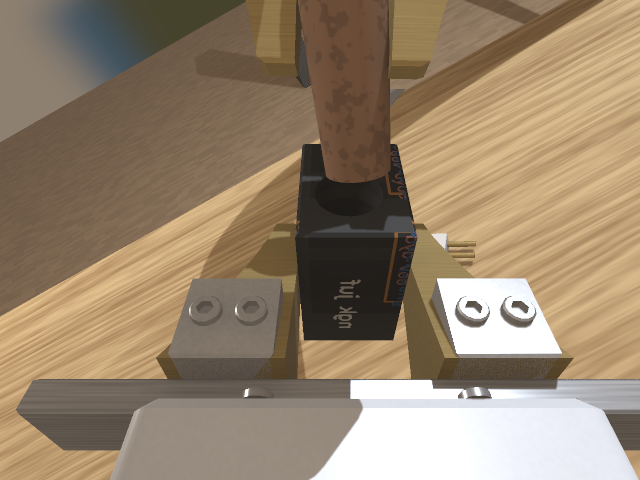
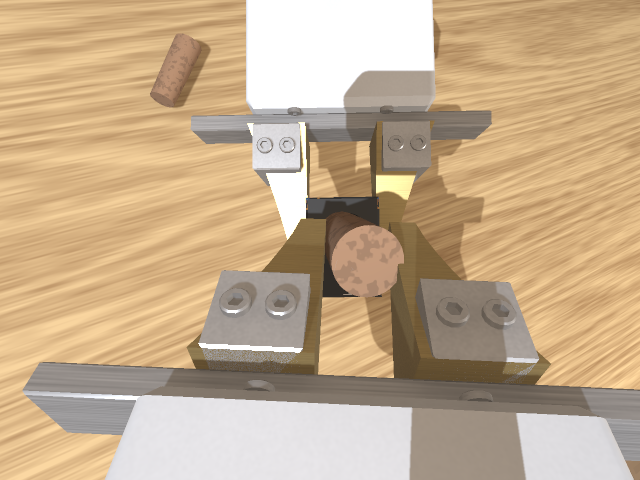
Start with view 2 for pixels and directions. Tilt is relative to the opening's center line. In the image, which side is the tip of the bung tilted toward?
Left
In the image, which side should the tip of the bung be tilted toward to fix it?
Right
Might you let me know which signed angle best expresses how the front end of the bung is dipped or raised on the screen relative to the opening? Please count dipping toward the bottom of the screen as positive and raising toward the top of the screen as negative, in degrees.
-16°
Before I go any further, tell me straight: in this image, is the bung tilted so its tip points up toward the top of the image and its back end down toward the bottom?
Yes
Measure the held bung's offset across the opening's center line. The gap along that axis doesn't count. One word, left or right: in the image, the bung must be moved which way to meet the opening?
right
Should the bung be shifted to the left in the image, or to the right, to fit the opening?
It should be shifted to the right.
